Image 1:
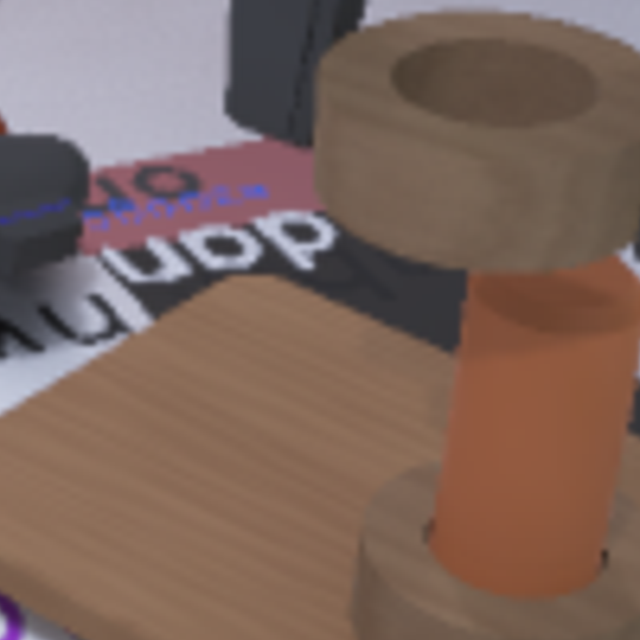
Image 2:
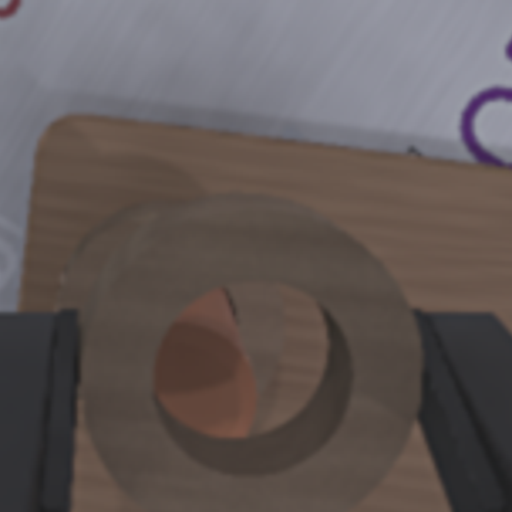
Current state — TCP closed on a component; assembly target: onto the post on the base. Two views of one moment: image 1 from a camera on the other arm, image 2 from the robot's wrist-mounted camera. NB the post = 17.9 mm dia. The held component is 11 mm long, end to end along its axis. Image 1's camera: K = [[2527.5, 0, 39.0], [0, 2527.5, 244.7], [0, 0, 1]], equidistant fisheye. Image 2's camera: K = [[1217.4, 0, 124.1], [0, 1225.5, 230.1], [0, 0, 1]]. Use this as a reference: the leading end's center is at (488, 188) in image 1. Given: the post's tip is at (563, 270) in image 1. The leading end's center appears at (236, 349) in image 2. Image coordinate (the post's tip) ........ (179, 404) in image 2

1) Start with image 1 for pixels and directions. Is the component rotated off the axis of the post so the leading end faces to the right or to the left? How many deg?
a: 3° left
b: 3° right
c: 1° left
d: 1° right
b
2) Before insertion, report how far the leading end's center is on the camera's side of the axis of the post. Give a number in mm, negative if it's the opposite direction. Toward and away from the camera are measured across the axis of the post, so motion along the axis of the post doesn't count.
+7.4
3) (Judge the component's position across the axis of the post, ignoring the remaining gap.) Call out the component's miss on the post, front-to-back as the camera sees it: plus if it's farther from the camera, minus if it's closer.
-7.4 mm
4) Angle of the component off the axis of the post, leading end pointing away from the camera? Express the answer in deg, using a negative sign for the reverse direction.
0
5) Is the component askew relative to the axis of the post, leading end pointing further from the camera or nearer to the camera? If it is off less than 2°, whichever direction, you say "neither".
neither
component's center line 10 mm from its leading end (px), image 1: (495, 89)
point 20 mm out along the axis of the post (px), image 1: (593, 83)
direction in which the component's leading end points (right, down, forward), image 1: [0.01, 0.88, 0.48]
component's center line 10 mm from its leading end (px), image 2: (251, 377)
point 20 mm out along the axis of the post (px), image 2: (188, 472)
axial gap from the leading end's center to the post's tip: 11.3 mm
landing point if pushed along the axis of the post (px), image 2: (227, 320)
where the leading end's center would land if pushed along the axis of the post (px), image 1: (472, 294)
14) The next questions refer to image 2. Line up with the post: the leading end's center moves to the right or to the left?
left
